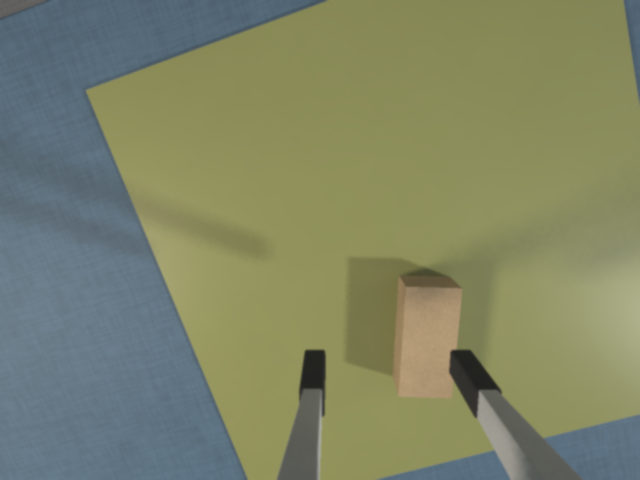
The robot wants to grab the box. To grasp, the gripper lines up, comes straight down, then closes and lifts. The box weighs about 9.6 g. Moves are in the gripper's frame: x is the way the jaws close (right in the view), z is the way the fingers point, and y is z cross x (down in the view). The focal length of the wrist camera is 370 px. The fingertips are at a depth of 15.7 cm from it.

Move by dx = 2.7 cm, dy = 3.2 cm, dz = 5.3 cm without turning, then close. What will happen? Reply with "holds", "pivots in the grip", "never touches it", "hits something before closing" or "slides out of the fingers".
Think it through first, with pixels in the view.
Open fingertips: [374, 363] and [464, 363]
Their height above the table: 0.9 cm
Way in: clear.
The fingers overlap it by 1.1 cm from their tips.
Width at the pads: 2.9 cm
Once gripped, the pads press on it head-on.
Weight: about 9.6 g
Center of mass: [424, 335], 1.8 cm horizontally from the middle of where it's gripped
The pads can hold that.
Answer: holds
